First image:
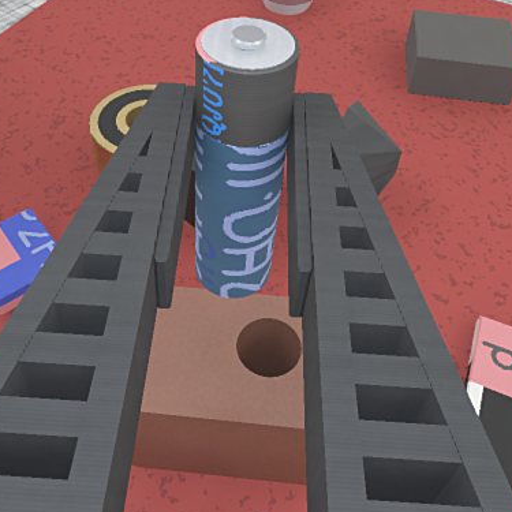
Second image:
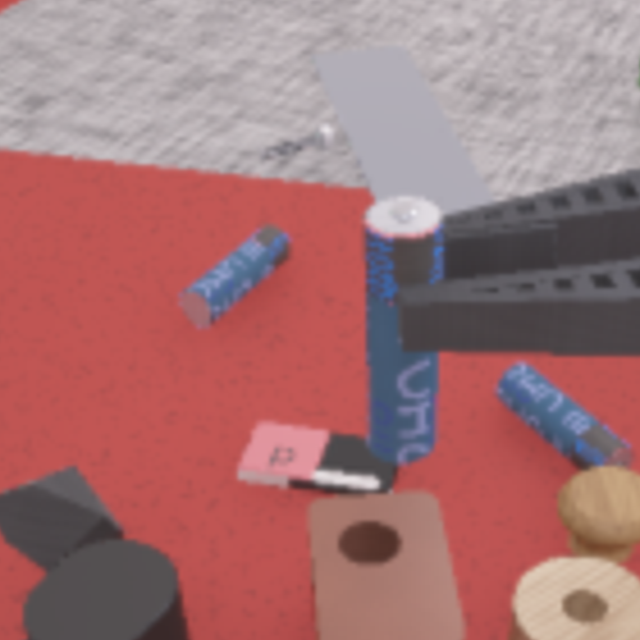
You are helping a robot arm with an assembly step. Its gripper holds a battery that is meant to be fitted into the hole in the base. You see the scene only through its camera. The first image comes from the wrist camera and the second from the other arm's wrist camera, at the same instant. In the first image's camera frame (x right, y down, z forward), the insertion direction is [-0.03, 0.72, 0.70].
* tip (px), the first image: [232, 268]
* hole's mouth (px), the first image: [268, 346]
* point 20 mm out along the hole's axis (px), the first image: [274, 299]
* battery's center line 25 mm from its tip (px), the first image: [239, 174]
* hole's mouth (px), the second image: [369, 542]
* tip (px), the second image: [402, 443]
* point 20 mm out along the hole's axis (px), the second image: [370, 480]
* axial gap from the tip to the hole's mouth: 37.5 mm
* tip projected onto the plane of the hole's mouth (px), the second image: [397, 567]
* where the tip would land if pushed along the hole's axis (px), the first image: [229, 364]

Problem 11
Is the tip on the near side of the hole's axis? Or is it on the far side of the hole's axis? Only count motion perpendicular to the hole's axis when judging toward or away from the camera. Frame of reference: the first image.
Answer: near side

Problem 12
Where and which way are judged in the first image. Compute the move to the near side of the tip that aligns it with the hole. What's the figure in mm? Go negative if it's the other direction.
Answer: -5.7

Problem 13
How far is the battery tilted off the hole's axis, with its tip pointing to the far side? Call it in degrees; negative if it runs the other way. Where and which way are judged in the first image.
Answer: -1

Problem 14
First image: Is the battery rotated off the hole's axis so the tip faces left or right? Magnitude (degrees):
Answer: 1° left

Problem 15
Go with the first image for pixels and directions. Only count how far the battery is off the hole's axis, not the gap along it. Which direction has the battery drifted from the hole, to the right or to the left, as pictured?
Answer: It has drifted to the left.

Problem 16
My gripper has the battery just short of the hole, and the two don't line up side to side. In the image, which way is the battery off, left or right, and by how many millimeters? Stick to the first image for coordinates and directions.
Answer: Left, 9.0 mm

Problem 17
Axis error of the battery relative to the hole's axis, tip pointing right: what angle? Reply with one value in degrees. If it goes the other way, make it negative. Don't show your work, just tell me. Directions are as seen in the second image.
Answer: 1

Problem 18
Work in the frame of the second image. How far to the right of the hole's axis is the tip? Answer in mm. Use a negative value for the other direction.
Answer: 6.8
